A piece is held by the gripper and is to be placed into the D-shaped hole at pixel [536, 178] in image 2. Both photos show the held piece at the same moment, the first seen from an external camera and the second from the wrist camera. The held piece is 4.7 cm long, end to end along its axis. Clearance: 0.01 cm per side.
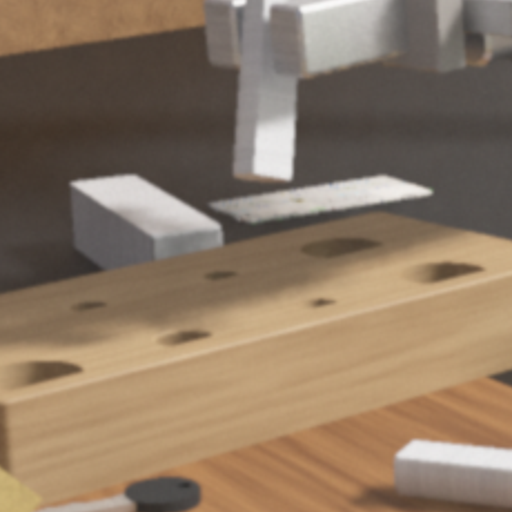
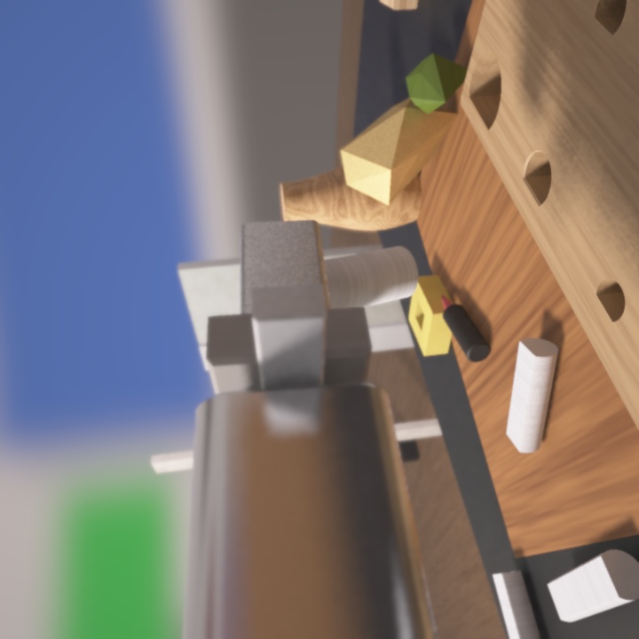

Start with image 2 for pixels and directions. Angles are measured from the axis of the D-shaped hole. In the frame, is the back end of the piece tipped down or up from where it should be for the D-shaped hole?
down
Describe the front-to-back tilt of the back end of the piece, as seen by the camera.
Leaning toward the camera
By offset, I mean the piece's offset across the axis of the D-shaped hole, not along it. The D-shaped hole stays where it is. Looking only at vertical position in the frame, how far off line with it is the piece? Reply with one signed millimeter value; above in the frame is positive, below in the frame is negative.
-23.6 mm
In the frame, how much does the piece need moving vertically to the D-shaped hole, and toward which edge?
23.6 mm, toward the top edge
